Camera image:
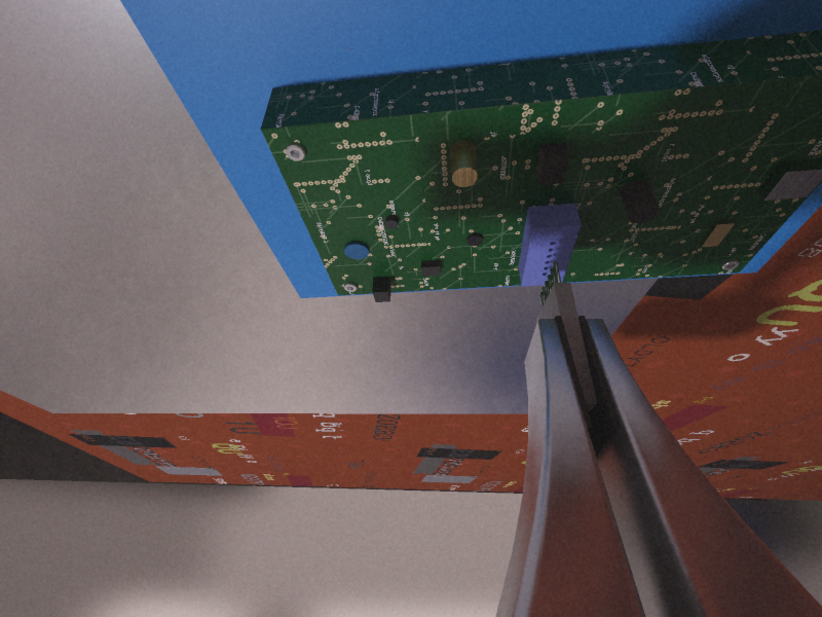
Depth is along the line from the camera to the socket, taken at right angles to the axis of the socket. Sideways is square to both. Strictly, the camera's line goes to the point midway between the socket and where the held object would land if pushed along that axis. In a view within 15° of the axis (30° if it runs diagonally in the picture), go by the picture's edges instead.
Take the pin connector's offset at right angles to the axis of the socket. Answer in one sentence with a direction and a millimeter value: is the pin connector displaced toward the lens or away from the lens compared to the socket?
It is displaced 3.5 mm toward the lens.

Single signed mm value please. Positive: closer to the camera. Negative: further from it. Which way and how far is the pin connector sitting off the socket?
3.5

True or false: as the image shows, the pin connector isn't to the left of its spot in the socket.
False

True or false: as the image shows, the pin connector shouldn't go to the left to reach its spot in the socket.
True

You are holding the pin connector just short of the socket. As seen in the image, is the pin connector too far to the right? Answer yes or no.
No

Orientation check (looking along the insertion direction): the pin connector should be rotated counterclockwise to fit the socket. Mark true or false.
True

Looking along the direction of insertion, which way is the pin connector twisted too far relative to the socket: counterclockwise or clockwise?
clockwise
